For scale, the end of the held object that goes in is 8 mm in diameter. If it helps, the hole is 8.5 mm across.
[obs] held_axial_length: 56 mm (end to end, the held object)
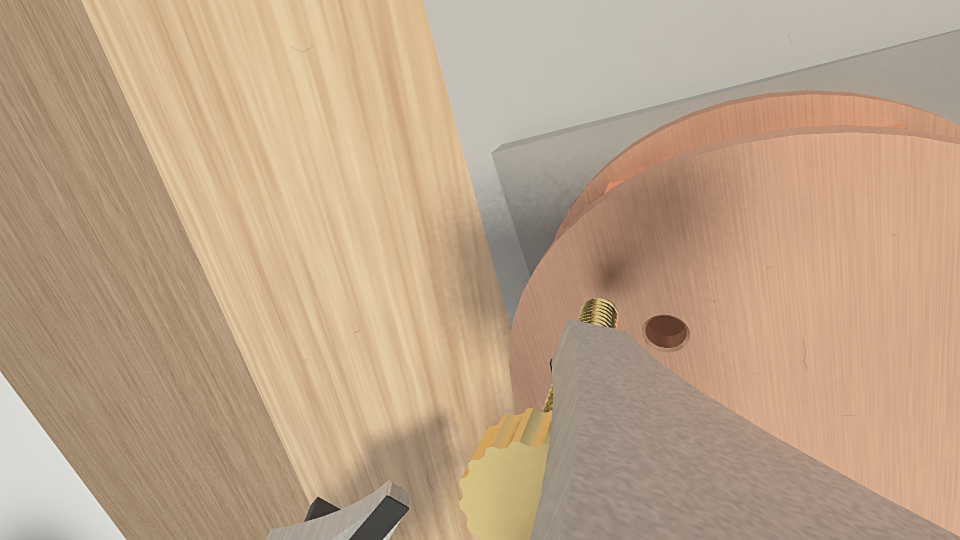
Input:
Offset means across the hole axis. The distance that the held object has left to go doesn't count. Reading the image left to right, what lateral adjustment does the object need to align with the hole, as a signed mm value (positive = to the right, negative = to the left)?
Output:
+14 mm
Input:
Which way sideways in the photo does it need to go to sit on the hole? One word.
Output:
right
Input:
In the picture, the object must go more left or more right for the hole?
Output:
More right
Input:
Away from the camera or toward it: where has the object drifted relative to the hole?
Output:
Toward it
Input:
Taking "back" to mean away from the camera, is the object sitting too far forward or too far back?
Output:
too far forward
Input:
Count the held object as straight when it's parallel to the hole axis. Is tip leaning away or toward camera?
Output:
away
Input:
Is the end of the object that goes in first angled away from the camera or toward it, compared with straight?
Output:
away
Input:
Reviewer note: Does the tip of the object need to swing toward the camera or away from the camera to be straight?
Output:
The tip needs to swing 9.7° toward the camera.
